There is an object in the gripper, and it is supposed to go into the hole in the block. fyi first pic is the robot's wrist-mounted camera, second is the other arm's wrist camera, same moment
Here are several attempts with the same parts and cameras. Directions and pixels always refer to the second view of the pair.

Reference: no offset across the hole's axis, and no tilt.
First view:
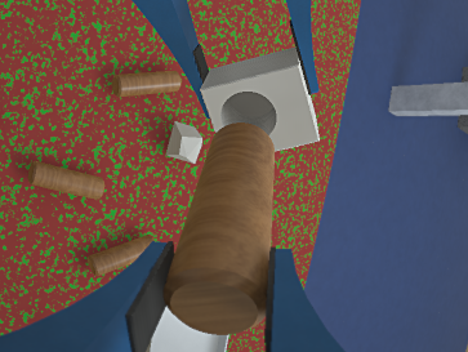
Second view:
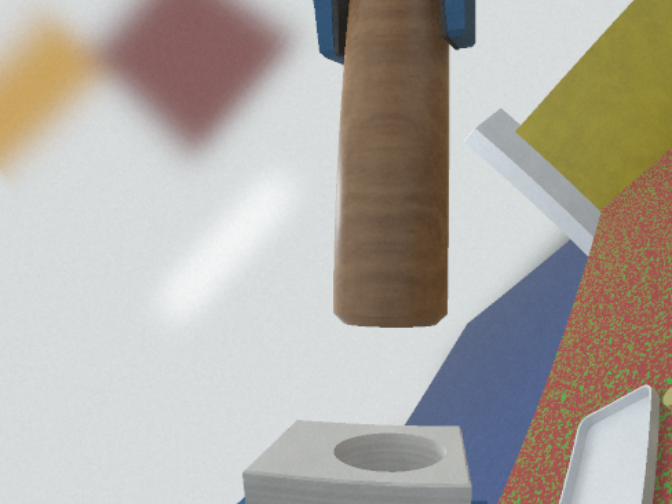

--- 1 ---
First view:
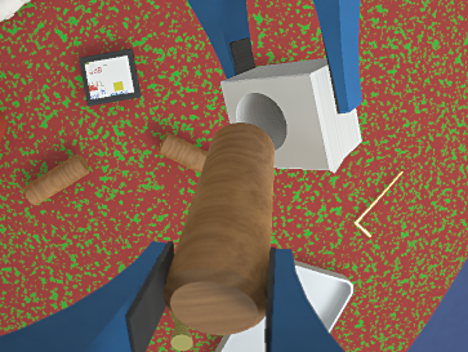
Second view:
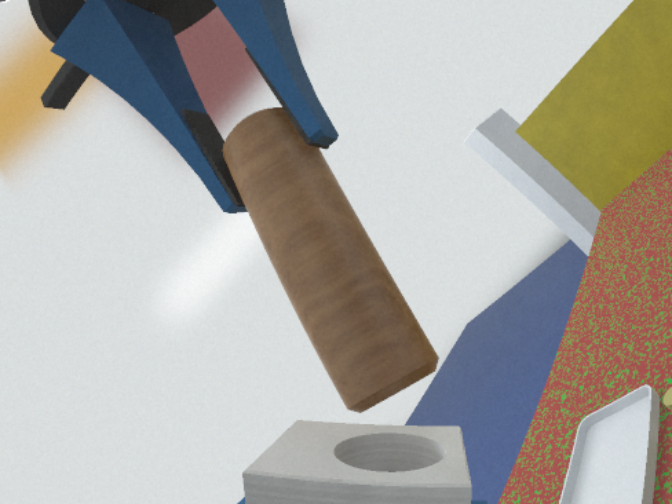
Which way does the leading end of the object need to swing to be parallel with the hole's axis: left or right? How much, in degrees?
30 degrees left

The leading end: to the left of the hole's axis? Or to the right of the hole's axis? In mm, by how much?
1.7 mm right
